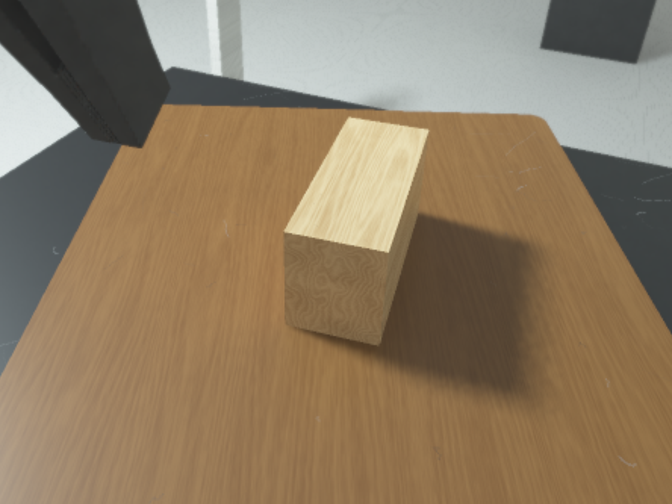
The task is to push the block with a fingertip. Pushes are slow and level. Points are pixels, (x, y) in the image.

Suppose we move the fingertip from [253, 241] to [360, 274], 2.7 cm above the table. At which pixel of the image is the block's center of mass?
[362, 220]

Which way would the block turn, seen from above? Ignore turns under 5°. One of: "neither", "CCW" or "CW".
CCW
